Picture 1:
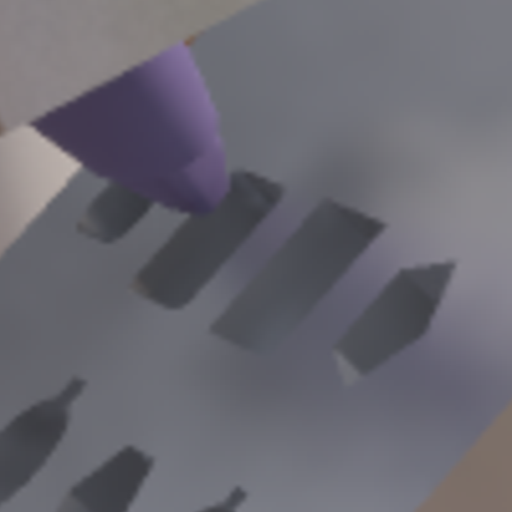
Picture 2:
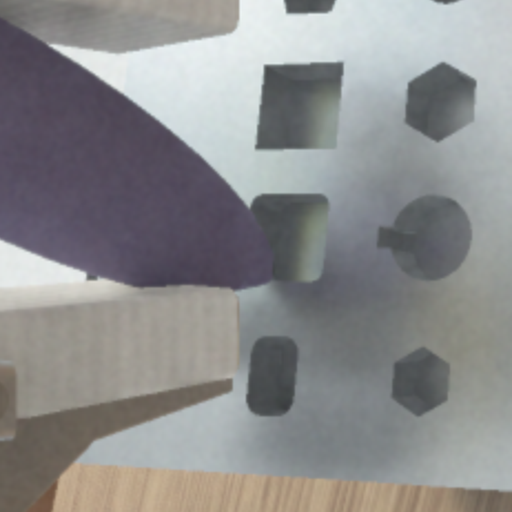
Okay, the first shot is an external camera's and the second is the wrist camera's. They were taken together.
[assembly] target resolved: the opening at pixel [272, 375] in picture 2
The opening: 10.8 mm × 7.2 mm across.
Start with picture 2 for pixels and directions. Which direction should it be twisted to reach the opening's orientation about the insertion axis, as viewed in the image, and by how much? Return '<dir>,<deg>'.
clockwise,14.4

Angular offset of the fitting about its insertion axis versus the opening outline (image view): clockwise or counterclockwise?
counterclockwise

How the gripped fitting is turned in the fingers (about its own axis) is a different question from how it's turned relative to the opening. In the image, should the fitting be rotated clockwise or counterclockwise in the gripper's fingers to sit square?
clockwise

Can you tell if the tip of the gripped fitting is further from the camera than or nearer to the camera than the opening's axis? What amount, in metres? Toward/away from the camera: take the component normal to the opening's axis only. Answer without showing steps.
0.003 m further

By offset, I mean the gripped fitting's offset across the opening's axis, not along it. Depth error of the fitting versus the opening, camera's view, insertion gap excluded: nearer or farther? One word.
farther

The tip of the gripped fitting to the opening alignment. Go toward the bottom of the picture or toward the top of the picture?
Down

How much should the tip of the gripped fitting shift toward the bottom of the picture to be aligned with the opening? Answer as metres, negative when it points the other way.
0.014

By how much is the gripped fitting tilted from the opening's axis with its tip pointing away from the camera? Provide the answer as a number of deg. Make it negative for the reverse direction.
-5.4

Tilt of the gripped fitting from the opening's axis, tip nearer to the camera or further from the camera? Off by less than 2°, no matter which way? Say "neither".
Nearer

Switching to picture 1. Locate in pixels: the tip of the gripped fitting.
[197, 197]

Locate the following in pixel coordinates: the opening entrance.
[123, 202]

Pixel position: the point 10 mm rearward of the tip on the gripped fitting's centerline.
[127, 110]

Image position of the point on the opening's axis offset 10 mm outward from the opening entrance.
[31, 118]

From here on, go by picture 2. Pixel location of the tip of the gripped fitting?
[262, 268]

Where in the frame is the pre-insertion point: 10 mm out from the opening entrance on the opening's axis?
[222, 378]

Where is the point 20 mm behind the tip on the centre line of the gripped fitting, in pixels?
[152, 208]

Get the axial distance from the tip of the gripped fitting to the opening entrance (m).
0.001

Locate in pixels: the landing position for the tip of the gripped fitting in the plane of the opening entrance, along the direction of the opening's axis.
[267, 269]

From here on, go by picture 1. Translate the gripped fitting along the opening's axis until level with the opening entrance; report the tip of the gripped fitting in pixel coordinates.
[207, 206]

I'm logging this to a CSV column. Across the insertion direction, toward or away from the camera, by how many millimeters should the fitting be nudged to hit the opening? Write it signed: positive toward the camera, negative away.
-14
